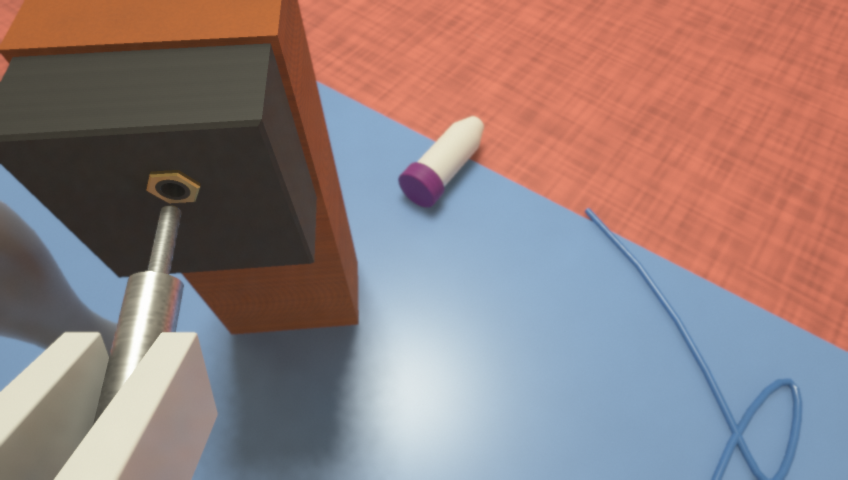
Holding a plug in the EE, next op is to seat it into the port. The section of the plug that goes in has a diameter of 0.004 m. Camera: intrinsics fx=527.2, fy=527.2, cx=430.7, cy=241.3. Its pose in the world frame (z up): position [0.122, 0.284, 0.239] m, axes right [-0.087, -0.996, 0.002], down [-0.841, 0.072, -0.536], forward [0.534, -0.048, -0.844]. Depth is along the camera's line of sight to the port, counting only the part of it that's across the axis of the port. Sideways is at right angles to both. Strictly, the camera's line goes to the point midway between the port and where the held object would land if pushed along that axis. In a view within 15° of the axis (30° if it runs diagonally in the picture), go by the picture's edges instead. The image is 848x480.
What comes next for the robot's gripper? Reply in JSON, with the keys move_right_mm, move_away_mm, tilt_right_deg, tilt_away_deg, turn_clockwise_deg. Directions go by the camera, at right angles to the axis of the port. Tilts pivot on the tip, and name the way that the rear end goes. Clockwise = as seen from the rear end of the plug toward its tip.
{"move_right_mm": -0.6, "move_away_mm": -4.4, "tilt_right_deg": 0, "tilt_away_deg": -1, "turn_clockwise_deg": 0}
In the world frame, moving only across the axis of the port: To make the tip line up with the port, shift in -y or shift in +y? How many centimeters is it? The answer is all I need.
-y, 0.16 cm
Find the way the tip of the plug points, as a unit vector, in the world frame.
[1.00, 0.00, 0.02]
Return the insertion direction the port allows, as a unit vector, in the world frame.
[1.00, 0.00, 0.00]
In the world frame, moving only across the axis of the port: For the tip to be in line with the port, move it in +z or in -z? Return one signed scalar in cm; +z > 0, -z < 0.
+0.42
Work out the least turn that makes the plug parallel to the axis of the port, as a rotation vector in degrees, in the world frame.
[0, 1, 0]
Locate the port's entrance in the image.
(173, 190)
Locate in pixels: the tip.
(171, 209)
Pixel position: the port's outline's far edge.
(171, 196)
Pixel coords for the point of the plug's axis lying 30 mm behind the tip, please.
(144, 341)
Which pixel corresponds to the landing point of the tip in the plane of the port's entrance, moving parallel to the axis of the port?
(173, 202)
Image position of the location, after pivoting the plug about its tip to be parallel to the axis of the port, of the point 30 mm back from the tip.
(143, 339)
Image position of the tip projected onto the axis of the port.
(171, 196)
